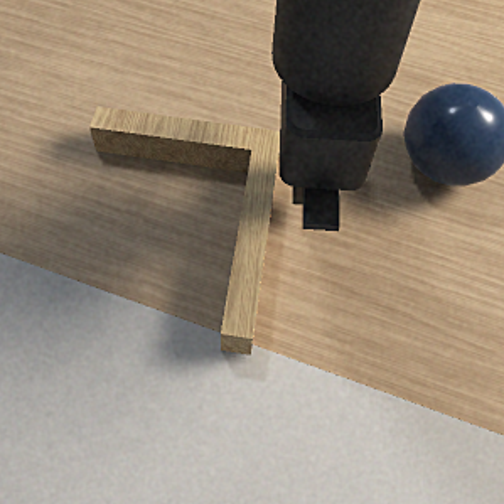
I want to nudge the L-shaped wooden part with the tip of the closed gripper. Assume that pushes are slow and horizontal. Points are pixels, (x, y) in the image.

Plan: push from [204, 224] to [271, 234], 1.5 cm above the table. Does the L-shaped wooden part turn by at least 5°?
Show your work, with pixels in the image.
In the image, it goes mostly right.
The center of mass is at [216, 190].
The push's line passes below the center of mass.
Pushing right, below the center of mass, turns it counterclockwise.
Answer: Yes
